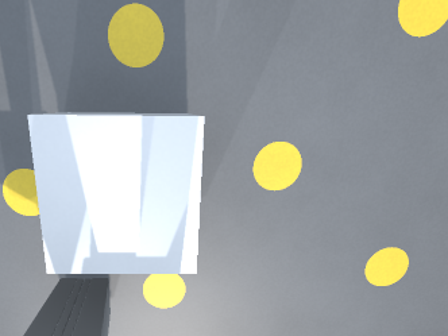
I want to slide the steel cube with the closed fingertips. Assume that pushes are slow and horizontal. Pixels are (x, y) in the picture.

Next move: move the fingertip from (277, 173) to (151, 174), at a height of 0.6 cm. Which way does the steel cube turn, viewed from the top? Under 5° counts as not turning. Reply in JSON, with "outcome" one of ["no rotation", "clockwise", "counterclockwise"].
{"outcome": "no rotation"}
